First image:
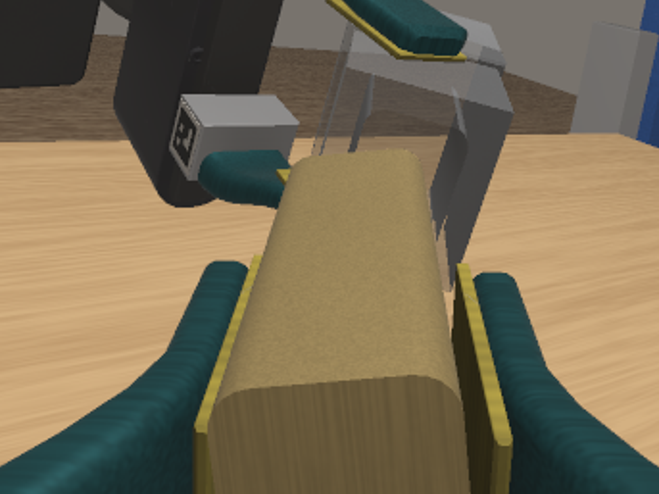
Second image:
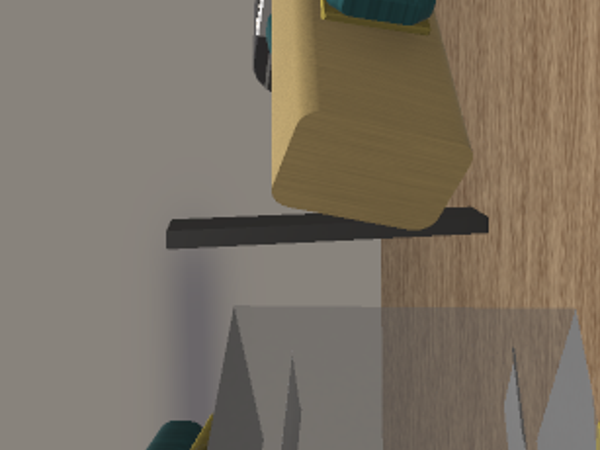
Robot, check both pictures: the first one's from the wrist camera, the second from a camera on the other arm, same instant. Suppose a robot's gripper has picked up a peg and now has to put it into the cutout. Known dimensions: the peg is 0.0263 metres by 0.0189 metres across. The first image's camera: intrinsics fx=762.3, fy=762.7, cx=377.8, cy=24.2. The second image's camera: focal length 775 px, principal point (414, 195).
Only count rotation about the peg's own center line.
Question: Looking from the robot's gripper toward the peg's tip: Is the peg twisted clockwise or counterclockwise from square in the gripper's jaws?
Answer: Counterclockwise
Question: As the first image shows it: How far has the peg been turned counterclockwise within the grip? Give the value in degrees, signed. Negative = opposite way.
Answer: 7.9
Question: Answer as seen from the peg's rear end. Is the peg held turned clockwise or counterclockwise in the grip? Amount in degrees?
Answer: Counterclockwise, 7.9°
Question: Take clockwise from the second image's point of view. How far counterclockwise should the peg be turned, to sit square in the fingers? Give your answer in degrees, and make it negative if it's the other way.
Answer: 7.9
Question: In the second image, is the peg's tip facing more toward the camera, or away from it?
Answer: Toward
